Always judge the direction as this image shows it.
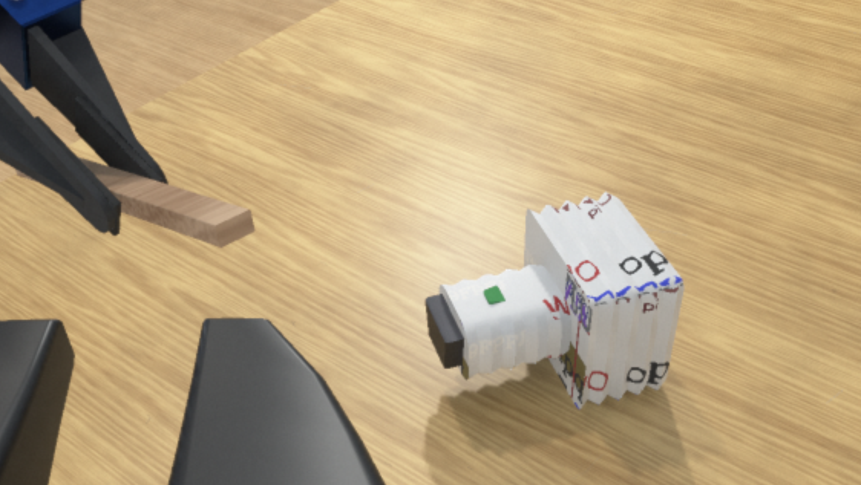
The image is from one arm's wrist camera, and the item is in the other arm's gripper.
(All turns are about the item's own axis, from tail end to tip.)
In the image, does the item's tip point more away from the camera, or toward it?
Toward
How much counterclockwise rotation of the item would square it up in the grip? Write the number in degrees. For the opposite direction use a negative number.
6.8
